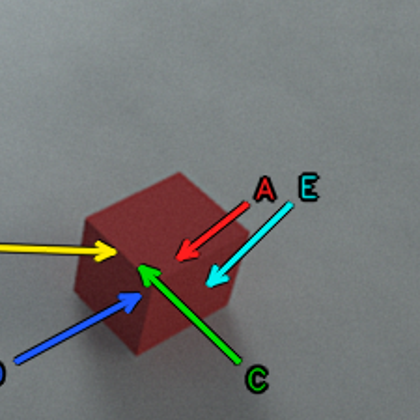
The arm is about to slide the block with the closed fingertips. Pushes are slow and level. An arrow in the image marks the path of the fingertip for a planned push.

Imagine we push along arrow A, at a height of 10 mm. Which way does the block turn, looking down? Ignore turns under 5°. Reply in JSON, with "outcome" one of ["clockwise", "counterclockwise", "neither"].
{"outcome": "neither"}

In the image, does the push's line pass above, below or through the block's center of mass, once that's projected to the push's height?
Through it

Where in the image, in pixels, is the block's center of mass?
(158, 262)

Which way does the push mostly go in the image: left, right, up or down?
left

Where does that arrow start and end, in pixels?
From (246, 204) to (180, 257)
